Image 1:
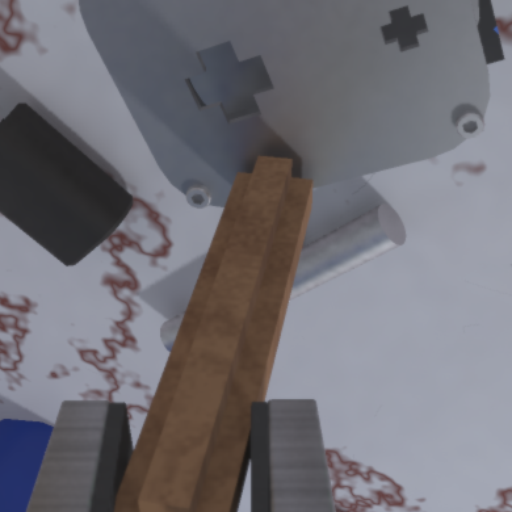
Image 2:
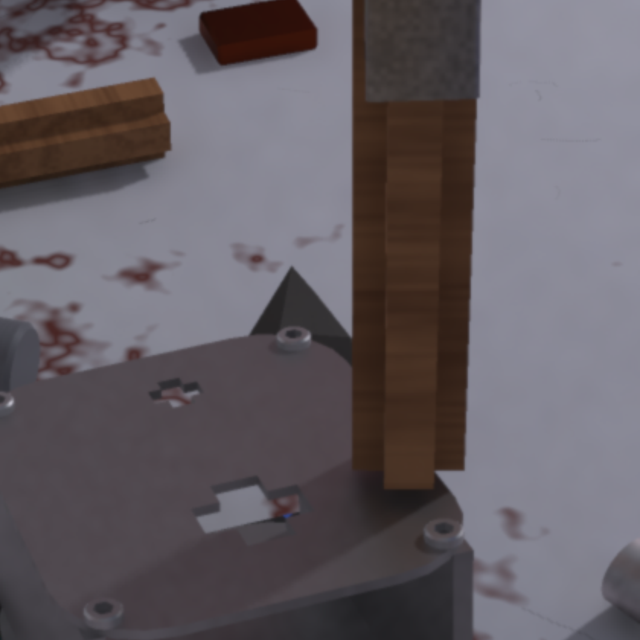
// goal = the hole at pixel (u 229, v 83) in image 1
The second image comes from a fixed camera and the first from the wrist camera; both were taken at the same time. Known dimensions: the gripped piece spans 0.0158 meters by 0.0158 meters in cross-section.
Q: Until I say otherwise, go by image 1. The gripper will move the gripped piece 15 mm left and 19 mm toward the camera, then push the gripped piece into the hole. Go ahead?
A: No. Tilt the gripped piece's rear end 2.3° right, pivoting on its leading end. Turn it 21.7° counterclockwise, as seen from its rear end. Then make that move, and push it straight in.
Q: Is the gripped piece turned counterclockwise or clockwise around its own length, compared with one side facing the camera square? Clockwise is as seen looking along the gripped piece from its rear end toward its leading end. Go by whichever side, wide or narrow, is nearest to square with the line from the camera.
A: counterclockwise
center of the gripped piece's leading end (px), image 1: (274, 189)
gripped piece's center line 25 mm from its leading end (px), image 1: (251, 265)
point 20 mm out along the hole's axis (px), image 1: (210, 135)
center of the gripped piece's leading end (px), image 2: (407, 456)
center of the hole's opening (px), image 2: (252, 509)
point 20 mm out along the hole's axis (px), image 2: (246, 391)
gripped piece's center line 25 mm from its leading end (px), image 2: (410, 311)
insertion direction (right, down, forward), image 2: [0.12, 0.85, 0.51]
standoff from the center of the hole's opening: 3 mm
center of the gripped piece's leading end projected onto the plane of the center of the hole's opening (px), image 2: (407, 471)
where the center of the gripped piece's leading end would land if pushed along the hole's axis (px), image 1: (276, 182)
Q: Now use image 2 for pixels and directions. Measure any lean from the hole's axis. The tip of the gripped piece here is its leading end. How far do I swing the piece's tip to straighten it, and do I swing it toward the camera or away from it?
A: 2.7°, toward the camera
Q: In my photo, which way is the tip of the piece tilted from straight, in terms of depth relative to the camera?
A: Away from the camera
